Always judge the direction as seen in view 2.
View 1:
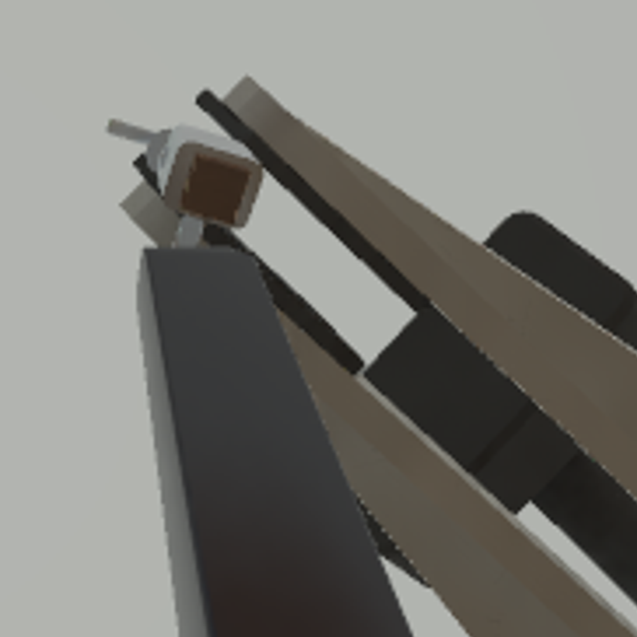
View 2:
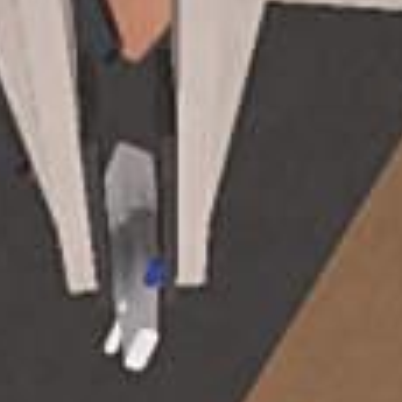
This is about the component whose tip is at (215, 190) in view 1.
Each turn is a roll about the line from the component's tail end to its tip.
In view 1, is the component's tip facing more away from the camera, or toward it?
Toward

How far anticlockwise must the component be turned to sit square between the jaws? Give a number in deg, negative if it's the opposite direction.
+26
